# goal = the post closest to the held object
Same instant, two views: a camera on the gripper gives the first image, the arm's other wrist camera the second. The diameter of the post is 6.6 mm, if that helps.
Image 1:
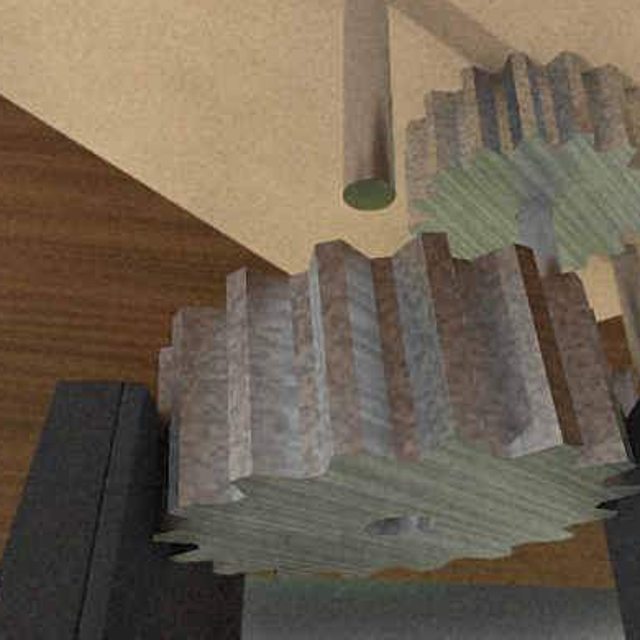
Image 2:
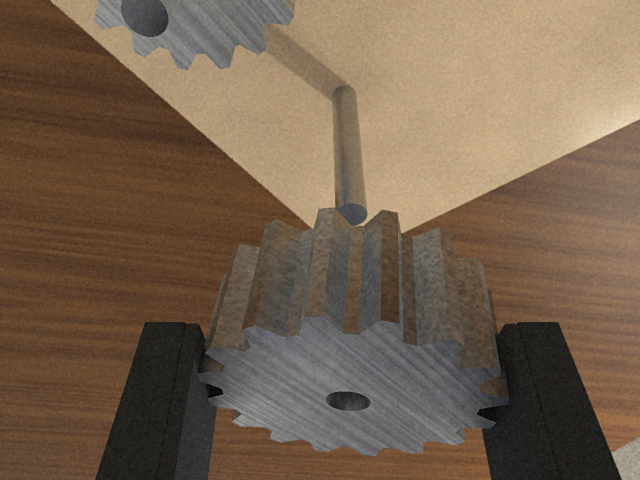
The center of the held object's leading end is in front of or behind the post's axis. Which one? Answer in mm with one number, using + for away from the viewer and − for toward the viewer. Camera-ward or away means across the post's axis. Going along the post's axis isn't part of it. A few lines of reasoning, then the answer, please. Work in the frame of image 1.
Image 1: leading end at (377, 352), post at (369, 195)
Image 2: leading end at (353, 301), post at (351, 214)
Let g be the gap along the axis, d the offset away from image 1's camera, and s the offset to the right in image 1
s ≈ 0.5 mm
In image 1 it looks 16.9 mm out along the axis: 0.8 g + 0.6 d = 16.9
In image 2 it looks 15.1 mm out along the axis: 0.71 g - 0.7 d - 0.03 s = 15.1
Solving: g = 21.2 mm, d = -0.1 mm
So: -0.1
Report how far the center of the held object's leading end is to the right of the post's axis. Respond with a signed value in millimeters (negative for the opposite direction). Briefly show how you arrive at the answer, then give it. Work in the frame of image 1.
Leading end at (377, 352), post at (369, 195)
Gap along the axis ≈ 21.2 mm
Pushed straight on, it lands at (373, 194)
Its miss has a component of 4.4 px to the right
Scale that way ≈ 8.17 px/mm
Offset = 4.4 / 8.17 = 0.5 mm
So: +0.5
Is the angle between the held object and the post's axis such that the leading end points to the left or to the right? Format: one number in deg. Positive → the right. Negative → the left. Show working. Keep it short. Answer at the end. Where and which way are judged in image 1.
Leading end at (377, 352)
10 mm back along its center line: (388, 441)
If it were straight, that would be at (379, 442)
The difference has a component of 9.1 px to the right
At about 9.88 px/mm, that's 9.1 / 9.88 = 0.9 mm
Its back end leans asin(0.9 / 10) = 5° that way, so its leading end points to the left
So: -5
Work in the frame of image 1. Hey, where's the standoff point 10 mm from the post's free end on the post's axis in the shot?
(370, 264)
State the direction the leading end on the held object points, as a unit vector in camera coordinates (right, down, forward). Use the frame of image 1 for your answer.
[-0.09, -0.83, 0.54]
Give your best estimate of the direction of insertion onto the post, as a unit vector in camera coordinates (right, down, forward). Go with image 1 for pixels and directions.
[0.00, -0.84, 0.55]
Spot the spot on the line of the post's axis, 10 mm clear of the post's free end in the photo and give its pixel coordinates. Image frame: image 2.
(353, 252)
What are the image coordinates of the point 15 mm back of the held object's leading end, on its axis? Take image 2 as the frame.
(348, 380)
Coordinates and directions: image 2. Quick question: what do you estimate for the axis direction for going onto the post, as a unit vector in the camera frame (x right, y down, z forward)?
[0.00, -0.74, 0.67]
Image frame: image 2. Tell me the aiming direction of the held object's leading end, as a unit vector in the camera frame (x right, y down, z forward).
[0.09, -0.74, 0.67]
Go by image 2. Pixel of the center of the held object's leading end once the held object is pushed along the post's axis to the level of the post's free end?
(348, 215)
